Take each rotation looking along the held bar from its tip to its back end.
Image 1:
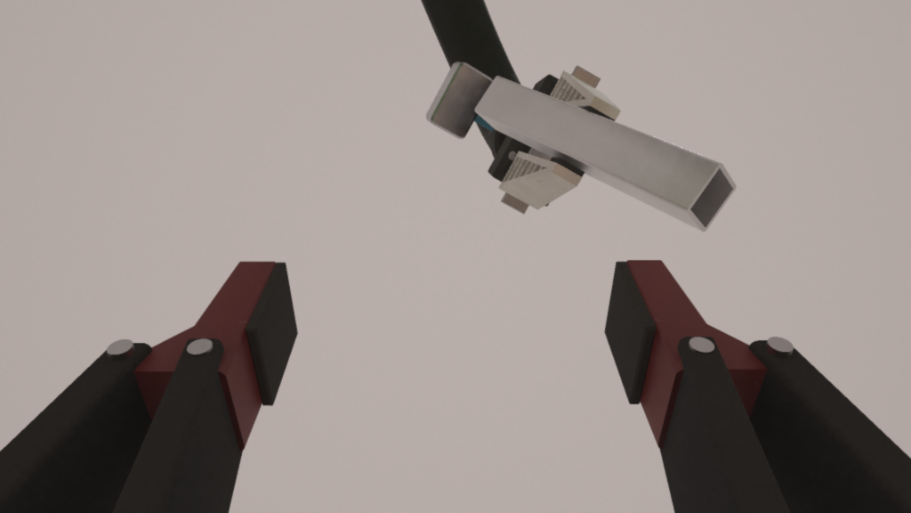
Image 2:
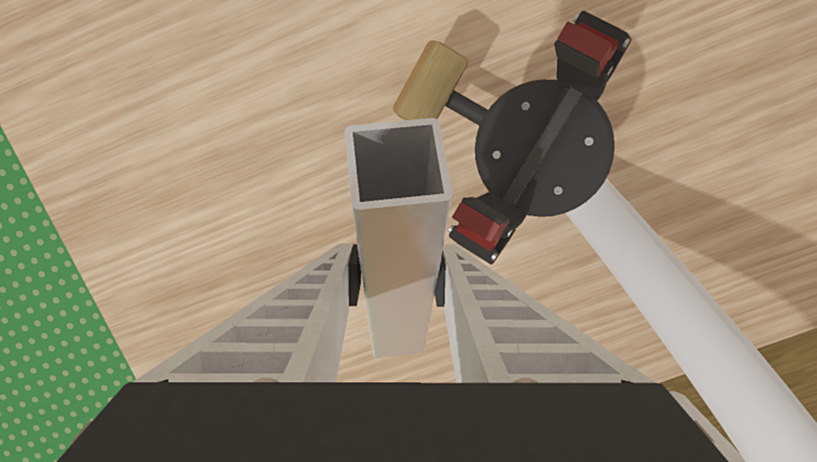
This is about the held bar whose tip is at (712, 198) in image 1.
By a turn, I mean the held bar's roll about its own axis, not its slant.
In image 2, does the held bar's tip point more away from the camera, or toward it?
away
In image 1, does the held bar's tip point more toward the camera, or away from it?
toward
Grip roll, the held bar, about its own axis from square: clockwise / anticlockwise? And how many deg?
7 deg clockwise
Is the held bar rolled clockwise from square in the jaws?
yes
